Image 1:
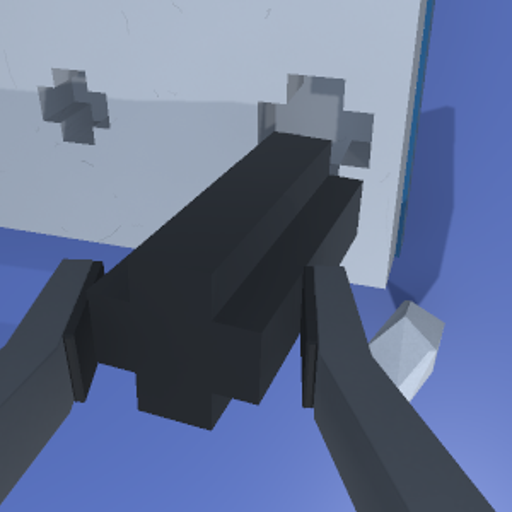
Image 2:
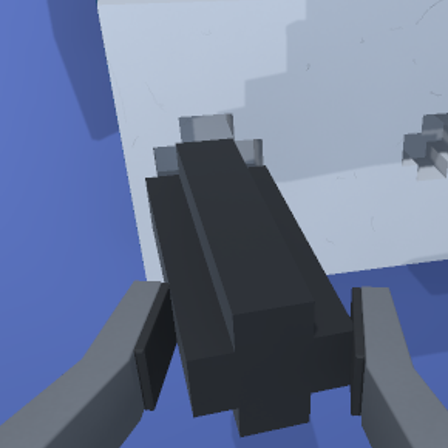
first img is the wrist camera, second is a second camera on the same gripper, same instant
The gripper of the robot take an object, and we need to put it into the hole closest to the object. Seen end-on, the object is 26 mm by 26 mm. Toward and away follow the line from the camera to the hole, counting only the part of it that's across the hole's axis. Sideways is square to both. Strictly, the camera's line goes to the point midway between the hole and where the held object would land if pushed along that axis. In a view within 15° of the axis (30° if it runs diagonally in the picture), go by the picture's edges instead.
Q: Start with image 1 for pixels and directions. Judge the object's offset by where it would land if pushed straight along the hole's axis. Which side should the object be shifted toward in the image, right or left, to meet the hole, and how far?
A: Left, 4 mm
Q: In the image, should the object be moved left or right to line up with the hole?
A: Left
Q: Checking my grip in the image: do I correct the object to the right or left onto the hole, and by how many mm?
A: Left, 4 mm
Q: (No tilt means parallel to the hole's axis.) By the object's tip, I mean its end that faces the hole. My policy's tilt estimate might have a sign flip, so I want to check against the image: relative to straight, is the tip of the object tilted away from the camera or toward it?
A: The tip is tilted away from the camera.
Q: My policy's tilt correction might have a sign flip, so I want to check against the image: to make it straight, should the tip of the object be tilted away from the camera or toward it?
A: The tip should be tilted toward the camera.
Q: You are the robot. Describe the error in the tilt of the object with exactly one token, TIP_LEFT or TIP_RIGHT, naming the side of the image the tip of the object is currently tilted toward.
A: TIP_RIGHT
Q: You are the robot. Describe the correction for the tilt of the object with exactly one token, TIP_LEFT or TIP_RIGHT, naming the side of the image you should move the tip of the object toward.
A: TIP_LEFT
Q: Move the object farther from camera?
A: No
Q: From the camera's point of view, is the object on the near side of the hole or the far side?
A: The far side.
